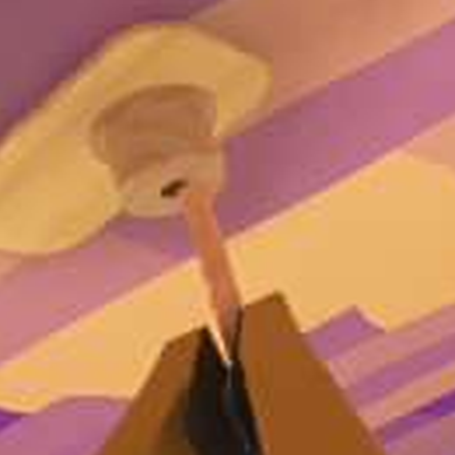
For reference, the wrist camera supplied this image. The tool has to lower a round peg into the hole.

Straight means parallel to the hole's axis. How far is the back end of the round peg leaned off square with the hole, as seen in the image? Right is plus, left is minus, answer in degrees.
-3°

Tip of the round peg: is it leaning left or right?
Right.

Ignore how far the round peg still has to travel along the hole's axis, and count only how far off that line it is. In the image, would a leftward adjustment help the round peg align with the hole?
Yes

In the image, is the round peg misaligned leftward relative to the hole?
No
